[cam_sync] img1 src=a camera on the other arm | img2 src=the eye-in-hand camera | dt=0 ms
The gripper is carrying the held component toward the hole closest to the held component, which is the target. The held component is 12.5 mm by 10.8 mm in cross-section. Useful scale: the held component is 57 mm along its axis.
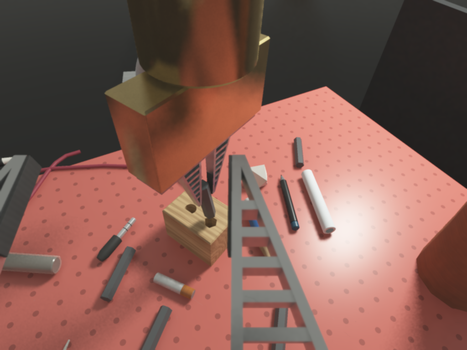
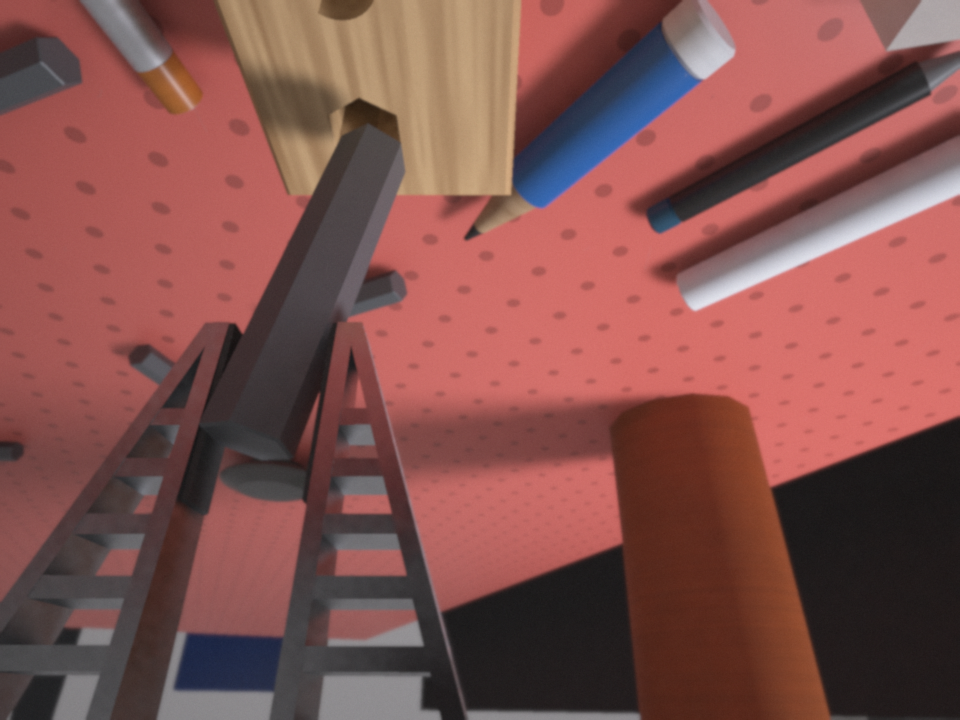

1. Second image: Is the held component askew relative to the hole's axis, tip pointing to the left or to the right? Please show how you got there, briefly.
Tip at (374,152)
50 mm back along its center line: (266,397)
If it were straight, that would be at (338,402)
The difference has a component of 72.5 px to the left
At about 7.74 px/mm, that's 72.5 / 7.74 = 9.4 mm
Its back end leans asin(9.4 / 50) = 11° that way, so its tip points to the right
Answer: right

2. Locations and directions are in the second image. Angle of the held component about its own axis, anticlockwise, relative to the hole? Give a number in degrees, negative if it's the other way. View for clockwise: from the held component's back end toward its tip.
0

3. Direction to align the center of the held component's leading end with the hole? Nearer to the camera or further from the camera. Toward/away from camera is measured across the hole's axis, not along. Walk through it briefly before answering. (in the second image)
The second image: tip at (374,152), hole at (365,132)
The first image: tip at (210,213), hole at (210,222)
Let g be the gap along the axis, d the offset away from the second image's camera, and s the offset to the right in the second image
s ≈ 2.2 mm
In the second image it looks 2.9 mm out along the axis: 0.62 g + 0.78 d - 0.01 s = 2.9
In the first image it looks 8.3 mm out along the axis: 0.56 g - 0.7 d + 0.45 s = 8.3
Solving: g = 8.9 mm, d = -3.3 mm
Answer: further

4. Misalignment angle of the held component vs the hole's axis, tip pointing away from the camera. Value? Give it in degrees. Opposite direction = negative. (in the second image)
-4
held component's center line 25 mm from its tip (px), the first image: (206,202)
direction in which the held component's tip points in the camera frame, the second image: [0.20, -0.84, 0.50]
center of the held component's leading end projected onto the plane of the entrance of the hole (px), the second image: (379,120)
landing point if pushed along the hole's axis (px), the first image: (210,218)

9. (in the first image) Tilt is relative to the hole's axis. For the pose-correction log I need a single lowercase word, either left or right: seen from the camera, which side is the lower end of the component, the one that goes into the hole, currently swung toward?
right

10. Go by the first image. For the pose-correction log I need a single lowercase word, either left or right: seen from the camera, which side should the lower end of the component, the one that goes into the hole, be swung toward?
left
